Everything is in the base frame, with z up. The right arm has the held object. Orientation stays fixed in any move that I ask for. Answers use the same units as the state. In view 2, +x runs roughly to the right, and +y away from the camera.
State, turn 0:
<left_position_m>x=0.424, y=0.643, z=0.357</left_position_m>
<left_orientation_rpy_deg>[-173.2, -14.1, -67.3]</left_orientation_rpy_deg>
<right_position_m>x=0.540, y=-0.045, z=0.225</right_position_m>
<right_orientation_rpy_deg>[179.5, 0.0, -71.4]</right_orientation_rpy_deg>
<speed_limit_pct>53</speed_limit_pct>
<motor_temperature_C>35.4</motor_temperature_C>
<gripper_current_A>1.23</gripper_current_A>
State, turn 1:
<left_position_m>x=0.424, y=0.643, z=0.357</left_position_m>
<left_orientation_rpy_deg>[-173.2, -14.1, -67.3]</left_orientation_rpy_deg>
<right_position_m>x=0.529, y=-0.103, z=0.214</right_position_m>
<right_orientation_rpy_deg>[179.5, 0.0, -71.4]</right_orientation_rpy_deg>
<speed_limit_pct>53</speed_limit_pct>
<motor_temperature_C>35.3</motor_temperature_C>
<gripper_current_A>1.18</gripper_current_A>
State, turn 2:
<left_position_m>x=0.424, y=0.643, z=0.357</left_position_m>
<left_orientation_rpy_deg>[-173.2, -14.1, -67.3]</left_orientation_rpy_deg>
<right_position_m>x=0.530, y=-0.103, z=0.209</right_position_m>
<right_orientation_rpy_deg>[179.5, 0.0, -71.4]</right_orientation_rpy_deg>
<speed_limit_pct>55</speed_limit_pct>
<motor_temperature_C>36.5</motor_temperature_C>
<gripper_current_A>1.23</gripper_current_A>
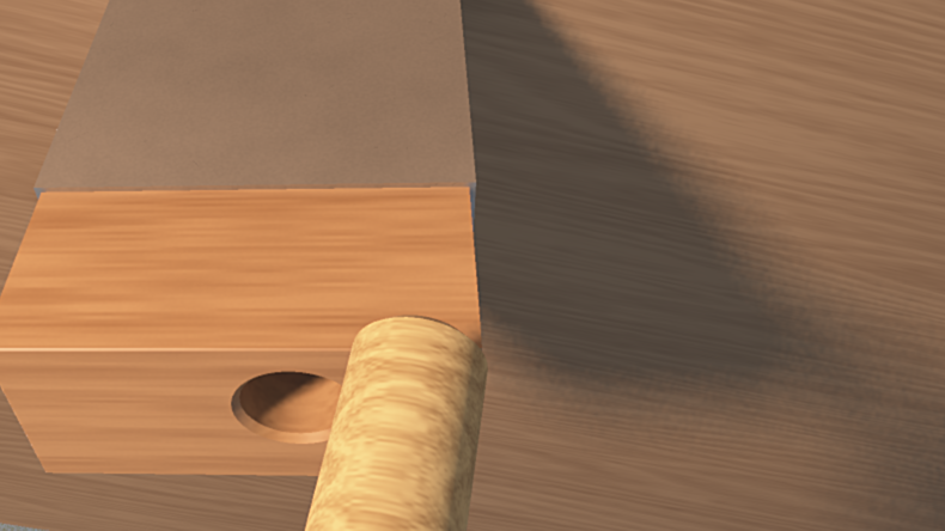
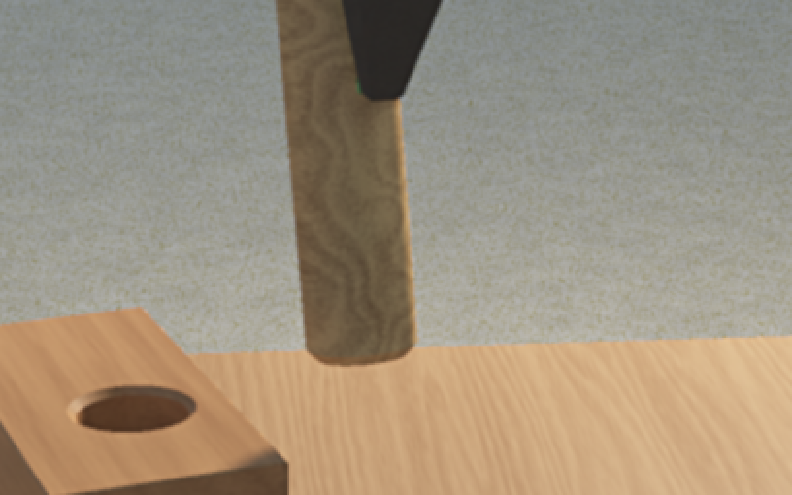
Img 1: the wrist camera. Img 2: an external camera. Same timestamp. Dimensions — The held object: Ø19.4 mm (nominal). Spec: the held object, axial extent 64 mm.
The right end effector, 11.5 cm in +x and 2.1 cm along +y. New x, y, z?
x=0.645, y=-0.082, z=0.209
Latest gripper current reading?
1.23 A
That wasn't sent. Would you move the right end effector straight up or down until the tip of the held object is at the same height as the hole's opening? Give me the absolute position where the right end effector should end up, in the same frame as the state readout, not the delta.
x=0.530, y=-0.103, z=0.196
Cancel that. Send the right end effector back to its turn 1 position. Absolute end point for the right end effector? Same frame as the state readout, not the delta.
x=0.529, y=-0.103, z=0.214
